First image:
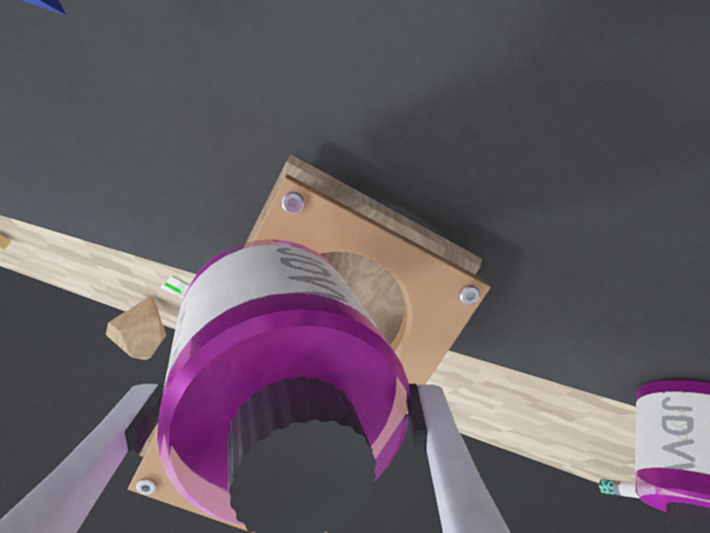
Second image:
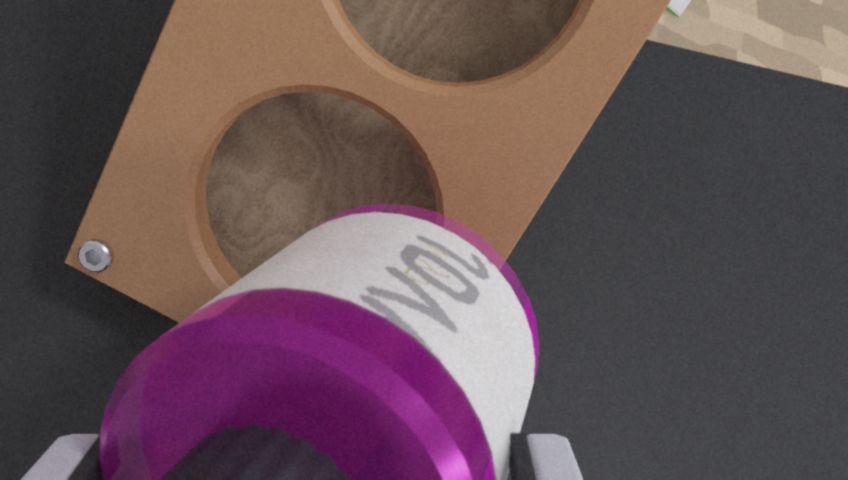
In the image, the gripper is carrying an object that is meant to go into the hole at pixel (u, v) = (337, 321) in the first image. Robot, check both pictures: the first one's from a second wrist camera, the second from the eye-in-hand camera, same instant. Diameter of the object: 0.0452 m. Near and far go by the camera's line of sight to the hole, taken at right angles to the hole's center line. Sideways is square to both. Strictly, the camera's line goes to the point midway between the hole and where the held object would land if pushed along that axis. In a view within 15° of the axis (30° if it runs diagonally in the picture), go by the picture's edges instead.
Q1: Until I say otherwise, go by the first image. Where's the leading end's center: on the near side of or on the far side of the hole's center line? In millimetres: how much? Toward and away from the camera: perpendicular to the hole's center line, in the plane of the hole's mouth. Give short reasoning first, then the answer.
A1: The first image: leading end at (268, 317), hole at (337, 321)
The second image: leading end at (403, 333), hole at (313, 217)
Let g be the gap along the axis, d the offset away from the first image's camera, and s the offset to the right in the first image
s ≈ -20.5 mm
In the first image it looks -2.6 mm out along the axis: 0.43 g + 0.89 d + 0.14 s = -2.6
In the second image it looks 6.7 mm out along the axis: 0.35 g - 0.79 d + 0.49 s = 6.7
Solving: g = 23.2 mm, d = -10.9 mm
Answer: 10.9 mm to the near side
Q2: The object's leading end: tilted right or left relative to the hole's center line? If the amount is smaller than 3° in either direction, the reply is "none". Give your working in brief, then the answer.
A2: Leading end at (268, 317)
50 mm back along its center line: (295, 437)
If it were straight, that would be at (238, 441)
The difference has a component of 56.6 px right
At about 5.9 px/mm, that's 56.6 / 5.9 = 9.6 mm
Its rear end leans asin(9.6 / 50) = 11° that way, so its leading end points left
Answer: left
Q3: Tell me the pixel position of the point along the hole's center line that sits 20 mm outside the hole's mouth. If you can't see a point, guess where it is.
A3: (340, 350)
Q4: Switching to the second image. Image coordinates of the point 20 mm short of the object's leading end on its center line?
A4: (362, 390)
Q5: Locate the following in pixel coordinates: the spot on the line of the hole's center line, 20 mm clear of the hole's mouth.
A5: (287, 251)
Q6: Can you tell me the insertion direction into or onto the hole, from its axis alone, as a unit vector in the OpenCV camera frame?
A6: [0.07, -0.31, 0.95]
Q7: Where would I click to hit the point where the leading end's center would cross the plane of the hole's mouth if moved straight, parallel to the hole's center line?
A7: (414, 281)
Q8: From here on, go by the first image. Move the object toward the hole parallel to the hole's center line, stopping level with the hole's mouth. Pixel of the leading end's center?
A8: (276, 287)
